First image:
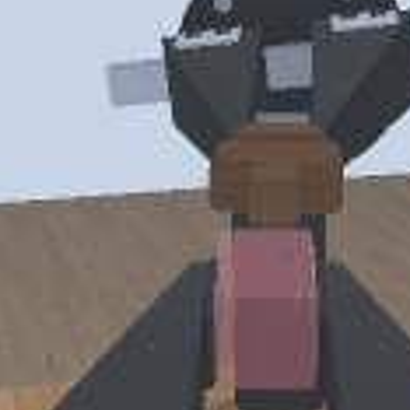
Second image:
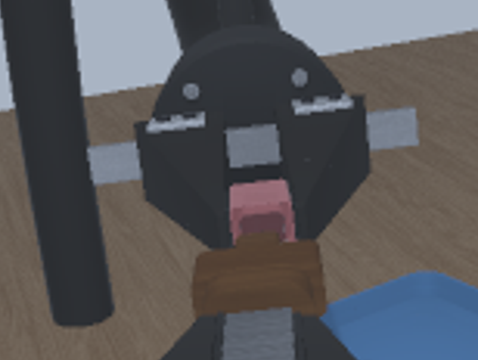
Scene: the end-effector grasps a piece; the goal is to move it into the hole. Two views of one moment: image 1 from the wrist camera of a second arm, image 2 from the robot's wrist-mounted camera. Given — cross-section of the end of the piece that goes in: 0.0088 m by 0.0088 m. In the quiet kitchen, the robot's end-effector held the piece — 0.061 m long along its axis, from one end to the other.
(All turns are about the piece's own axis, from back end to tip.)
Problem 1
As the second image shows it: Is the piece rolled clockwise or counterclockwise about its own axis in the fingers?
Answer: Counterclockwise

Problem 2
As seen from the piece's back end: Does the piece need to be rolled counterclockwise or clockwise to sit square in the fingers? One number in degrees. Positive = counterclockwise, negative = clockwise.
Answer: -7
